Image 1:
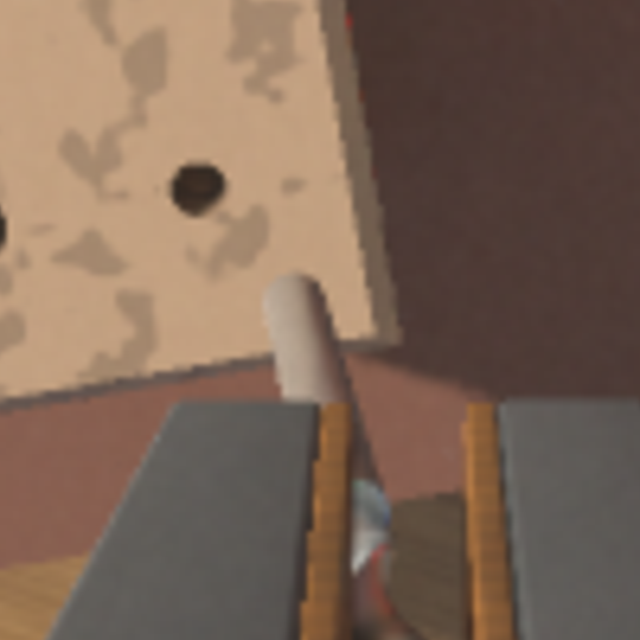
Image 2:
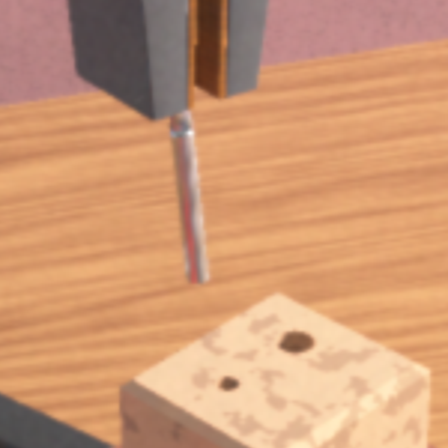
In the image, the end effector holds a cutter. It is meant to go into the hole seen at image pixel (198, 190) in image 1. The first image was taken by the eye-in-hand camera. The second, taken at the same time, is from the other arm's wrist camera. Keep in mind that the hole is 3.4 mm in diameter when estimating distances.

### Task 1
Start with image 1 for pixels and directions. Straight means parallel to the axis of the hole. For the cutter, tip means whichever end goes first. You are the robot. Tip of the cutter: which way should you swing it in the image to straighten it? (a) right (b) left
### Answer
a

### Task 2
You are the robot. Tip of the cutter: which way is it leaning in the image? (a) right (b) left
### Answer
b

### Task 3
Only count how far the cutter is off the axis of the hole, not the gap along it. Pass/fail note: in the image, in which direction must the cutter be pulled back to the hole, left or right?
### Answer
Left

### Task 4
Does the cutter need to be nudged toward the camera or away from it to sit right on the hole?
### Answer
Away from it

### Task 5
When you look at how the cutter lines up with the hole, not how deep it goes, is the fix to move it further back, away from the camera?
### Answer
Yes
